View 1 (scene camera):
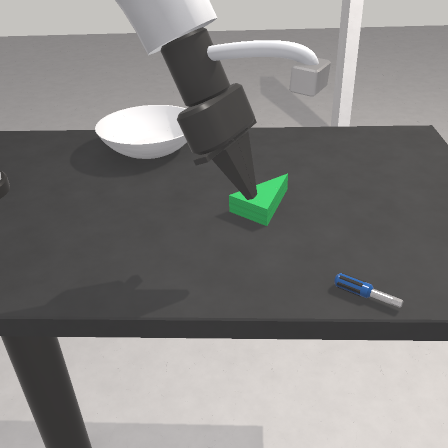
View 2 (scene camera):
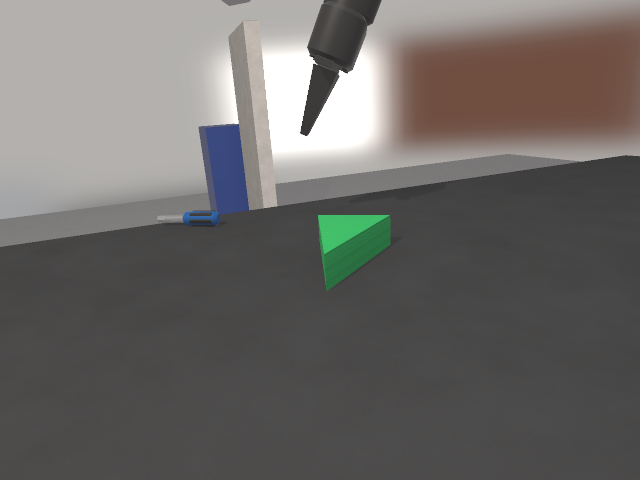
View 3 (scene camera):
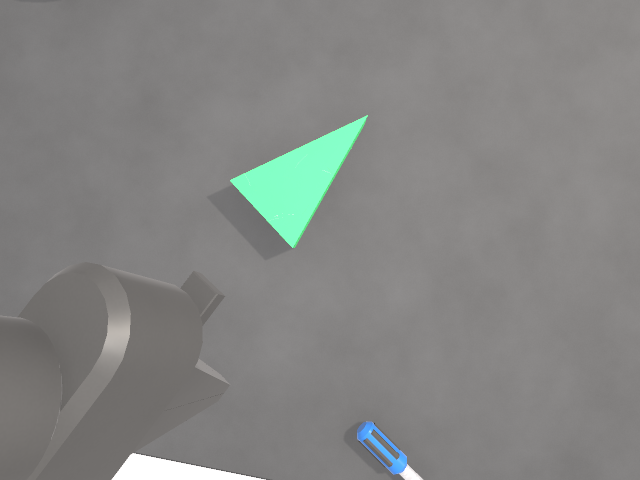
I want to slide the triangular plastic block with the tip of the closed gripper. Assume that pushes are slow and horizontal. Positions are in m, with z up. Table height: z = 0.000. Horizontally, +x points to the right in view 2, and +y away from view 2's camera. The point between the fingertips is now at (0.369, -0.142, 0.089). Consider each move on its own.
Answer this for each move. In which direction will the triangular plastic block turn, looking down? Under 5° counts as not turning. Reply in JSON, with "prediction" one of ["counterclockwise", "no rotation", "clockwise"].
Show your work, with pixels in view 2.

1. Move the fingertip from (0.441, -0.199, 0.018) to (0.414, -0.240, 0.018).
Center of mass: (346, 241)
Path: (385, 212) to (360, 226)
Looking along the push, its line passes 0.001 m right of the center of mass.
That leaves almost no lever to turn it.
Answer: {"prediction": "no rotation"}

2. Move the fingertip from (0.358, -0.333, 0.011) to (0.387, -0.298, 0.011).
Center of mass: (346, 241)
Path: (286, 283) to (329, 261)
Looking along the push, its line passes 0.012 m right of the center of mass.
Pushing on the right turns it counterclockwise.
Answer: {"prediction": "counterclockwise"}

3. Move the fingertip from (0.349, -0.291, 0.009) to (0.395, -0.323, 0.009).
Center of mass: (346, 241)
Path: (278, 263) to (343, 276)
Looking along the push, its line passes 0.054 m right of the center of mass.
Pushing on the right turns it counterclockwise.
Answer: {"prediction": "counterclockwise"}

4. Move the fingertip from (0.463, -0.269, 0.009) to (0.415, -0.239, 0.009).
Center of mass: (346, 241)
Path: (427, 243) to (362, 236)
Looking along the push, its line passes 0.028 m right of the center of mass.
Pushing on the right turns it counterclockwise.
Answer: {"prediction": "counterclockwise"}

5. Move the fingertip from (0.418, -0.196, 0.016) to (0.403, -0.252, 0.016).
Center of mass: (346, 241)
Path: (360, 215) to (348, 234)
The line of the push goes through the center of mass.
That leaves almost no lever to turn it.
Answer: {"prediction": "no rotation"}

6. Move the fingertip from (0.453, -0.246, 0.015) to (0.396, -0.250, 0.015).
Center of mass: (346, 241)
Path: (408, 229) to (339, 235)
Looking along the push, its line passes 0.012 m right of the center of mass.
Pushing on the right turns it counterclockwise.
Answer: {"prediction": "counterclockwise"}
